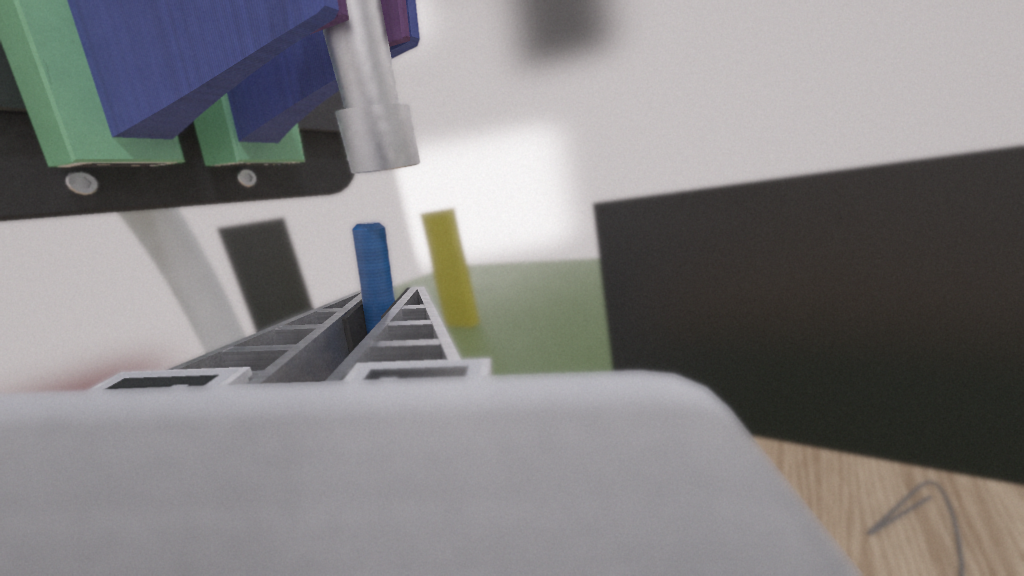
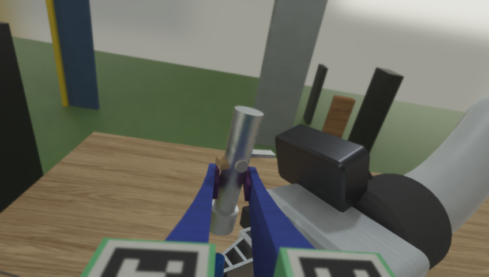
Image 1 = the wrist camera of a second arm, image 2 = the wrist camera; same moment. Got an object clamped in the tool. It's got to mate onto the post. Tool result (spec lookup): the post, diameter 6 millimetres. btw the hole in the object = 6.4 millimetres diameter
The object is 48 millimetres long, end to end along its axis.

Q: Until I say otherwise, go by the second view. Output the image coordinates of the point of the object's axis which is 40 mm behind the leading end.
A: (243, 133)
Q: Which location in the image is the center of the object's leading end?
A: (219, 226)
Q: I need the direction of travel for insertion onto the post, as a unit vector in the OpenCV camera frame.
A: [-0.09, 0.93, 0.36]
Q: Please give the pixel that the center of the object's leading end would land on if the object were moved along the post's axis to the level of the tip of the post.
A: (217, 244)
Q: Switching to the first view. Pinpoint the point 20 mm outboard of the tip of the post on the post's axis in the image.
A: (351, 102)
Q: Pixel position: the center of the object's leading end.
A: (387, 168)
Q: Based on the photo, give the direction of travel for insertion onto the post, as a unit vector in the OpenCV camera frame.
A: [0.04, 0.96, 0.27]
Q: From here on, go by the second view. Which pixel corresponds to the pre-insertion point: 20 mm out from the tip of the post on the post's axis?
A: (220, 213)
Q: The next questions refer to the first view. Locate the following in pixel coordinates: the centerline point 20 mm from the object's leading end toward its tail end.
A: (354, 28)
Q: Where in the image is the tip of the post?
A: (368, 222)
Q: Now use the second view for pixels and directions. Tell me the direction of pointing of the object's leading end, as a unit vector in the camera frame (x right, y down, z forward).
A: [-0.24, 0.91, 0.35]
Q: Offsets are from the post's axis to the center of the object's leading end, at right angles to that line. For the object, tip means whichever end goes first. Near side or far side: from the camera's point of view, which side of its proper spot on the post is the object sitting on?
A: Far side
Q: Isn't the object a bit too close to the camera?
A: No
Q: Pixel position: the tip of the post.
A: (217, 256)
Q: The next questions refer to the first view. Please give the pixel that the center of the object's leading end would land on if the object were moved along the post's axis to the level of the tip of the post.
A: (393, 223)
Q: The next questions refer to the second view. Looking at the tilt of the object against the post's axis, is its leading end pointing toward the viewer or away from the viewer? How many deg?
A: 0°
